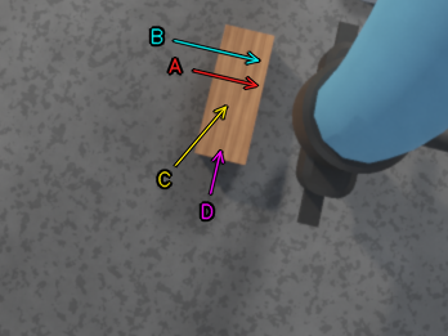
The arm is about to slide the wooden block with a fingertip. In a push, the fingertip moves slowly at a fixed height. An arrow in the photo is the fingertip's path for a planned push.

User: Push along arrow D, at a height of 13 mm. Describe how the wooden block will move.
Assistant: It slides along with almost no turn.

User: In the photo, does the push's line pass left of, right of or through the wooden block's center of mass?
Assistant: Through it

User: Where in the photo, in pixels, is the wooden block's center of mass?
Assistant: (234, 96)

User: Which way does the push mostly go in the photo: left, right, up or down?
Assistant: up

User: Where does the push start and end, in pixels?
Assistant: From (210, 193) to (220, 151)
